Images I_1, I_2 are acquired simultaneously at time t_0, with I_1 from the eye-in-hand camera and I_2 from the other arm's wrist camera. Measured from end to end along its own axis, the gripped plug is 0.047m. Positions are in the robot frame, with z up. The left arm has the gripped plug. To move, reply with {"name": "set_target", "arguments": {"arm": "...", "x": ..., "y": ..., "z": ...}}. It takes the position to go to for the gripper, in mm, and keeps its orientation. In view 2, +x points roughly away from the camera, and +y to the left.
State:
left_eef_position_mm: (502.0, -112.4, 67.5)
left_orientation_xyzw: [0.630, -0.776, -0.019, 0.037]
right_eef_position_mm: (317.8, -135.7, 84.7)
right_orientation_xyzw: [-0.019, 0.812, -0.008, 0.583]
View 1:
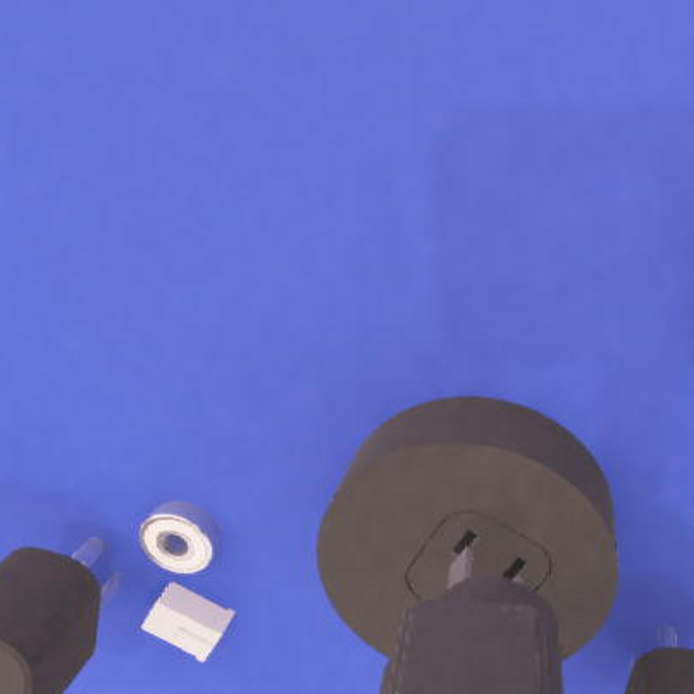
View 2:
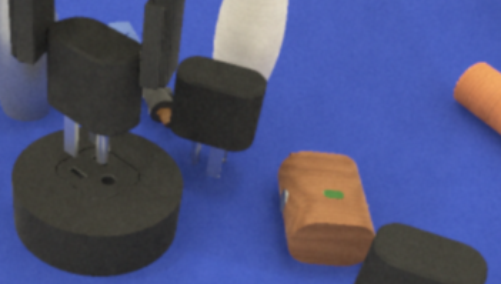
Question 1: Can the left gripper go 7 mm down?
{"name": "set_target", "arguments": {"arm": "left", "x": 502.0, "y": -112.4, "z": 60.5}}

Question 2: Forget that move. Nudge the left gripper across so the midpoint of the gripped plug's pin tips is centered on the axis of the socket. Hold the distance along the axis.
{"name": "set_target", "arguments": {"arm": "left", "x": 501.6, "y": -115.1, "z": 67.5}}

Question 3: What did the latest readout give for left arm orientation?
[0.630, -0.776, -0.019, 0.037]
